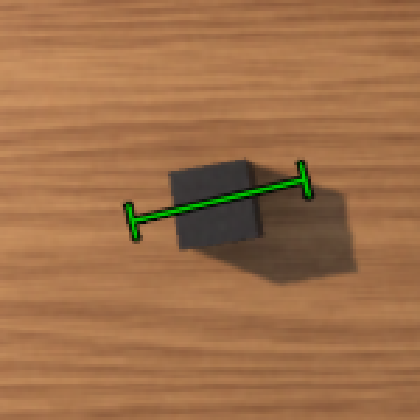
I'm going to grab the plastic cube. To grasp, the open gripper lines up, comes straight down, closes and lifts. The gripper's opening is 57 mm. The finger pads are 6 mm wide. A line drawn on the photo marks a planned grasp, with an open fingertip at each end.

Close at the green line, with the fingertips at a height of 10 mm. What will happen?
It's held firmly, and lifts cleanly.
